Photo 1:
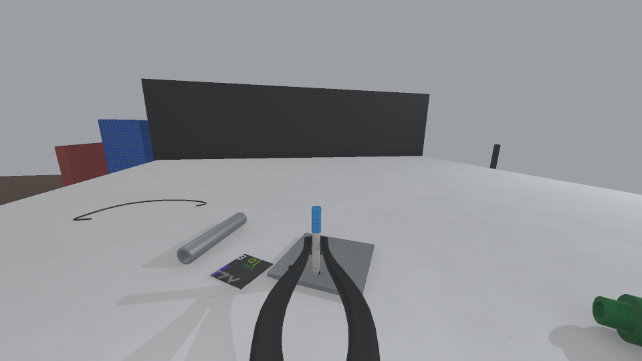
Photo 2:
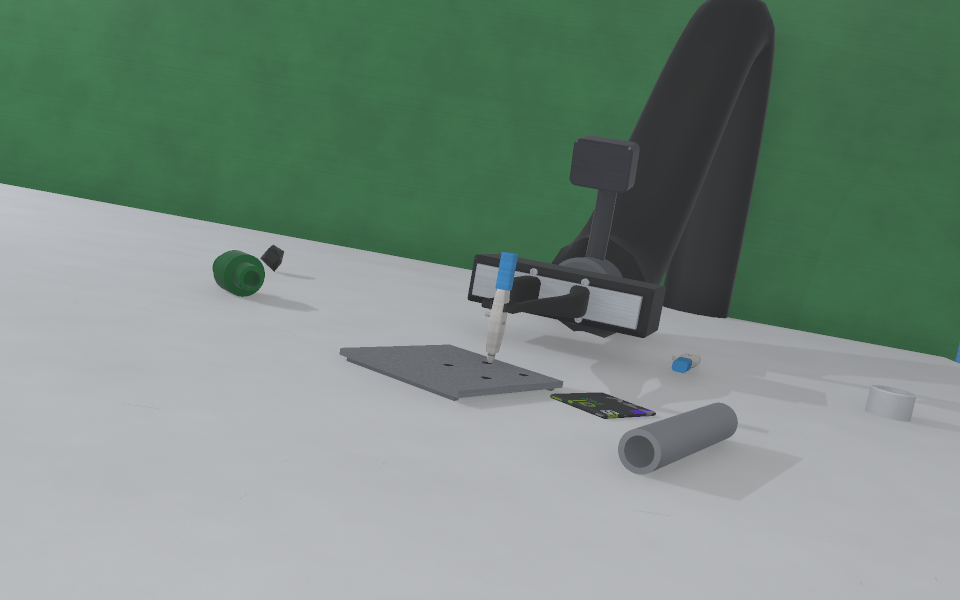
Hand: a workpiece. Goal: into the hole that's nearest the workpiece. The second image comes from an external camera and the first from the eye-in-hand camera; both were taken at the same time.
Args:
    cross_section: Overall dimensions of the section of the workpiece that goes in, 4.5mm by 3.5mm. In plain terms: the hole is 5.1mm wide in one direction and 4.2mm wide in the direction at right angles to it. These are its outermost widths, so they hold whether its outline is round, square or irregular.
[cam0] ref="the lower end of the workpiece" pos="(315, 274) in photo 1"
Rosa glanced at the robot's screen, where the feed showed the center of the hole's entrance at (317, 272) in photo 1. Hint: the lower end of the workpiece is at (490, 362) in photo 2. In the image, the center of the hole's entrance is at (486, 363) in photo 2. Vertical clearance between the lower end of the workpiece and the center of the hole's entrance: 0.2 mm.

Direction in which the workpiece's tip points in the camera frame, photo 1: [-0.01, 0.97, 0.23]
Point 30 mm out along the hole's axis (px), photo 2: (496, 306)
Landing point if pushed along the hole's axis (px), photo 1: (315, 274)
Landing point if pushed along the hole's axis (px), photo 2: (490, 362)

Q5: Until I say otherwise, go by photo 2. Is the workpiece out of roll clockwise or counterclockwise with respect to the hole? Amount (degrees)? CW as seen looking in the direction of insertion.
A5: Can't tell exactly from this view: probably between 20° clockwise and 34° counterclockwise. A closer look or another angle would help.

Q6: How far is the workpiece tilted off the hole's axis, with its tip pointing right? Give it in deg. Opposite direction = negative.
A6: 0

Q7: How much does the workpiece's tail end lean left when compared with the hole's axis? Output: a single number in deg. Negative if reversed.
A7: 0
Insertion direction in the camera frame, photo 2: [-0.17, 0.98, 0.12]
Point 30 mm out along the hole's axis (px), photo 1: (317, 239)
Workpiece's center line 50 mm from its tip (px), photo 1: (316, 217)

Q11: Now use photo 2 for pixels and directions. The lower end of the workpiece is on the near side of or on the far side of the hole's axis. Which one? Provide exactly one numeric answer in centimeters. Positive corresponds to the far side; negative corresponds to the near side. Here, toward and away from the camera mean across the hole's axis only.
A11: 0.21
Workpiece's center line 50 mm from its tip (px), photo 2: (507, 268)

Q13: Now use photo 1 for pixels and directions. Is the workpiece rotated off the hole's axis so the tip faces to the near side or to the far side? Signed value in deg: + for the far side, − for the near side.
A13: 0

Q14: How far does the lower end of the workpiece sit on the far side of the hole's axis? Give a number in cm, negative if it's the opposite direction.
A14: -0.26

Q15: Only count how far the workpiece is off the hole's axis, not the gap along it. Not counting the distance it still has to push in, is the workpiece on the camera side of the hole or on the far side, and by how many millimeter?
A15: On the camera side, 2.6 mm.
